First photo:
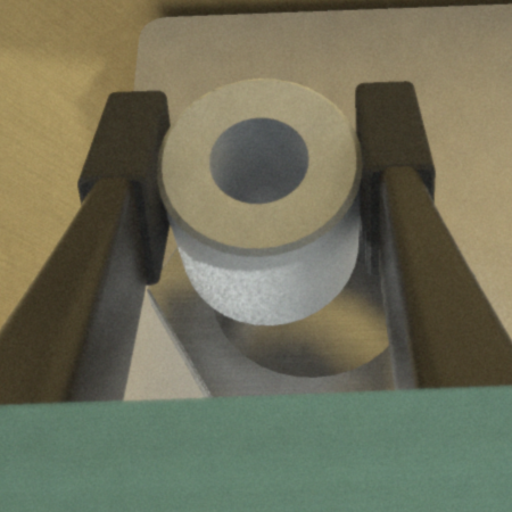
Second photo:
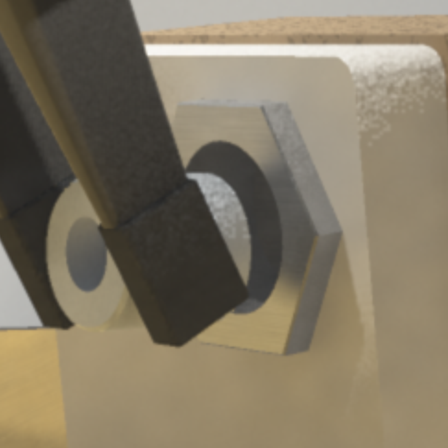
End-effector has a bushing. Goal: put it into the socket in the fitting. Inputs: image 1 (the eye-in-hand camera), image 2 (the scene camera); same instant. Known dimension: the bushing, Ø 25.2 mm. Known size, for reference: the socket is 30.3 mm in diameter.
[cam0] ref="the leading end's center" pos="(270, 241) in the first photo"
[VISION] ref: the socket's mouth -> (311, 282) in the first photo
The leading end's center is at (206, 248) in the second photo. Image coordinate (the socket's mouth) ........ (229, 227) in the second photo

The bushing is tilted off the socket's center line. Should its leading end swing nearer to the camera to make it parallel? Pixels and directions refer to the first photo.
Yes
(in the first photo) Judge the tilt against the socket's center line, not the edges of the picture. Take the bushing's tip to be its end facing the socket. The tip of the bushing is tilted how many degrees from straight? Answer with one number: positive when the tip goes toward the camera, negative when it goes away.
-6°
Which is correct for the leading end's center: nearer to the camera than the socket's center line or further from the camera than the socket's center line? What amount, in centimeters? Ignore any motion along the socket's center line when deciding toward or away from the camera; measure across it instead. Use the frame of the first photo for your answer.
Further, 0.21 cm
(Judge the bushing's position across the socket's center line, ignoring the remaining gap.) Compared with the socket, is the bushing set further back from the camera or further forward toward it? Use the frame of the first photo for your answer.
Further back
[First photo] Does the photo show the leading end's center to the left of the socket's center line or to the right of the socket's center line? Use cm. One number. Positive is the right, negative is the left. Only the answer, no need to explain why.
-0.56
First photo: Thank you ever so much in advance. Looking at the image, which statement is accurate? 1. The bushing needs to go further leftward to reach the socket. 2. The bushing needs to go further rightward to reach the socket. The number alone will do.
2
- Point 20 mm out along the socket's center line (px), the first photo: (308, 207)
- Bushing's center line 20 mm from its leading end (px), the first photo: (260, 172)
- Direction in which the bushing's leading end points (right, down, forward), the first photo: [0.02, 0.51, 0.86]
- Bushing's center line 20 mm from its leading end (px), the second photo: (102, 253)
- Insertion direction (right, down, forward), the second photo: [0.70, -0.15, 0.70]
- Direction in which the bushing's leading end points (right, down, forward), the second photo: [0.70, -0.04, 0.71]
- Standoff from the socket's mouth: 0.89 cm
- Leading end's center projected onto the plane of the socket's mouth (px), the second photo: (249, 240)
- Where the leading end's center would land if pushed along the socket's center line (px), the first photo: (273, 272)
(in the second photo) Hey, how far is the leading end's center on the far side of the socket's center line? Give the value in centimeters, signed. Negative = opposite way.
-0.53
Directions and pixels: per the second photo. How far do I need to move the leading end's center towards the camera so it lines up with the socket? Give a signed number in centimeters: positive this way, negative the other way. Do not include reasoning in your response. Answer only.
-0.53
